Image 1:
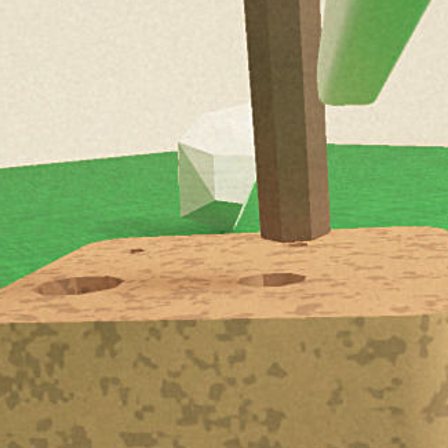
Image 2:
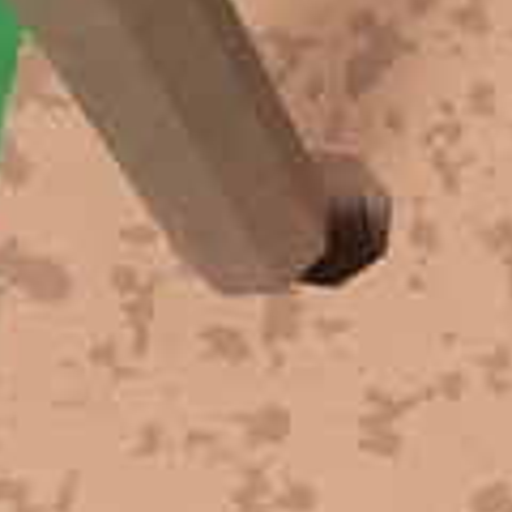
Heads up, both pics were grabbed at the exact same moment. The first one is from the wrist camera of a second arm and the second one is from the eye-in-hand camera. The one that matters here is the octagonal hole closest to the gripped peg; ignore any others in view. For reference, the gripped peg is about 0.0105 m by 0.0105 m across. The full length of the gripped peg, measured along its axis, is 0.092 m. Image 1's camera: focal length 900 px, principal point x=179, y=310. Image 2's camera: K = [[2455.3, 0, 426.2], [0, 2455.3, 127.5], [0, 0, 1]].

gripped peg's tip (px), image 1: x=294, y=232
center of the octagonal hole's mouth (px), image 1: x=271, y=279
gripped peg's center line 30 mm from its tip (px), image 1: x=282, y=30
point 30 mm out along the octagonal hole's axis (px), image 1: x=261, y=88
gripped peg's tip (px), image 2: x=255, y=227
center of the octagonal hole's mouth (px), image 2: x=319, y=217
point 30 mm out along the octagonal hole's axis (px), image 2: x=289, y=44
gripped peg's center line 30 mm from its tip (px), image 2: x=146, y=41
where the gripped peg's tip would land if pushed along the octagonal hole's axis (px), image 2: x=265, y=266
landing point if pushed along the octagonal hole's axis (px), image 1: x=297, y=283

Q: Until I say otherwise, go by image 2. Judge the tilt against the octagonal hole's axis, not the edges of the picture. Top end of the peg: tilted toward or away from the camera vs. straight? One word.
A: away

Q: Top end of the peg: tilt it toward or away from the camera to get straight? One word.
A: toward

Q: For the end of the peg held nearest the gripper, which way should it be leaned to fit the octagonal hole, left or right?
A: right

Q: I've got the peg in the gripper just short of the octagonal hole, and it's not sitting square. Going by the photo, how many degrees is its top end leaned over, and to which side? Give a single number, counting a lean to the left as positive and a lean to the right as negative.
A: 7.2°

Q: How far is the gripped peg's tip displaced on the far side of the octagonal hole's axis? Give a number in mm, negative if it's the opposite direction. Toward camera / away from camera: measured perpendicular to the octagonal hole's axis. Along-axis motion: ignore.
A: -3.0

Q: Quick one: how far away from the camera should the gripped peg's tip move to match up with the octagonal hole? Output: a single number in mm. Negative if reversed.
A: 3.0

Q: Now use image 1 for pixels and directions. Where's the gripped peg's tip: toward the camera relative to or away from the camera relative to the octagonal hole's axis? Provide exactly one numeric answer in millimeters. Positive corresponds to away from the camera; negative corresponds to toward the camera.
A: -3.9
